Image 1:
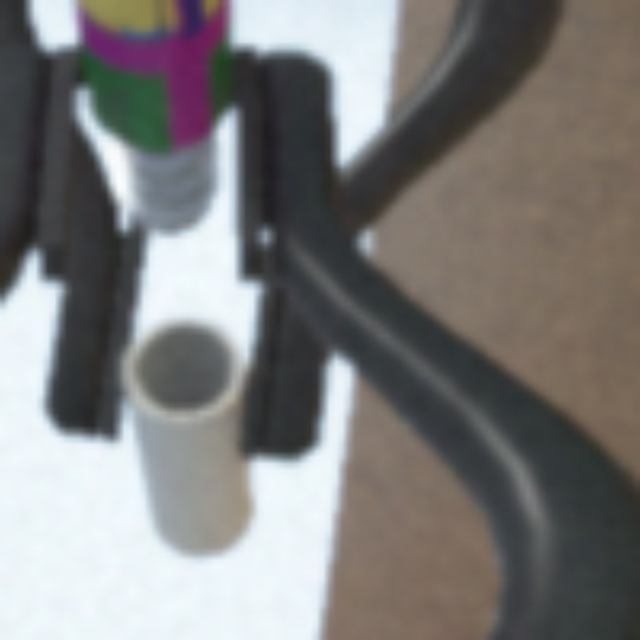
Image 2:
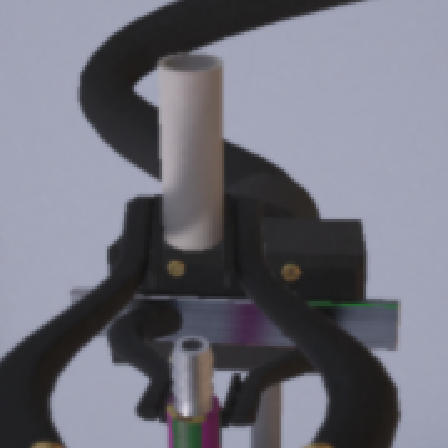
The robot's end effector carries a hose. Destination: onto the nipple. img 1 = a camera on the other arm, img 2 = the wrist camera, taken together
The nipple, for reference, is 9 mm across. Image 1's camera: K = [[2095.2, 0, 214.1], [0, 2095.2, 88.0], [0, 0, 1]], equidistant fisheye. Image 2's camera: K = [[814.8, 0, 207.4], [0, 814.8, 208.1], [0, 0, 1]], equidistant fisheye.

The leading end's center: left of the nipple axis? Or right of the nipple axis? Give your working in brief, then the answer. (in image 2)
Leading end at (193, 236), nipple at (191, 345)
Gap along the axis ≈ 23.5 mm
Pushed straight on, it lands at (195, 335)
Its miss has a component of 4.0 px right
Scale that way ≈ 4.82 px/mm
Offset = 4.0 / 4.82 = 0.8 mm
=> right

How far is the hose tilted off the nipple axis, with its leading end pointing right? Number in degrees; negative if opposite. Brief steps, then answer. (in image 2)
Leading end at (193, 236)
30 mm back along its center line: (190, 90)
If it were straight, that would be at (190, 88)
The difference has a component of 0.4 px right
At about 5.56 px/mm, that's 0.4 / 5.56 = 0.1 mm
Its rear end leans asin(0.1 / 30) = 0° that way
=> 0

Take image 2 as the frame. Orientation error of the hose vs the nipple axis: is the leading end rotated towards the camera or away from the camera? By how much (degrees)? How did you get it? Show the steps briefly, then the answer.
Leading end at (193, 236)
30 mm back along its center line: (190, 90)
If it were straight, that would be at (190, 88)
The difference has a component of 2.0 px towards the camera
At about 1.64 px/mm, that's 2.0 / 1.64 = 1.2 mm
Its rear end leans asin(1.2 / 30) = 2° that way, so its leading end points away from the camera
=> 2° away

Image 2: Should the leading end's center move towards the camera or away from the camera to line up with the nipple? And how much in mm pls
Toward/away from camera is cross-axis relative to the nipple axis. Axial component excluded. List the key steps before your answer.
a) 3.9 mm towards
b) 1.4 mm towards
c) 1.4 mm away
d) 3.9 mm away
Image 2: leading end at (193, 236), nipple at (191, 345)
Image 1: leading end at (184, 368), nipple at (170, 201)
Let g be the gap along the axis, d the offset away from image 2's camera, and s the offset to the right in image 2
s ≈ 0.8 mm
In image 2 it looks 21.2 mm out along the axis: 0.82 g + 0.58 d = 21.2
In image 1 it looks 15.8 mm out along the axis: 0.54 g + 0.81 d + 0.22 s = 15.8
Solving: g = 23.1 mm, d = 3.9 mm
=> a
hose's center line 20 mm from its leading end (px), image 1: (195, 453)
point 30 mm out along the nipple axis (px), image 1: (185, 368)
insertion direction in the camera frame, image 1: [-0.03, -0.59, -0.81]
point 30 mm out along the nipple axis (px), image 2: (188, 214)
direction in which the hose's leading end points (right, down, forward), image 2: [0.01, 0.88, 0.47]
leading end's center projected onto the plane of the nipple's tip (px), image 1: (172, 236)
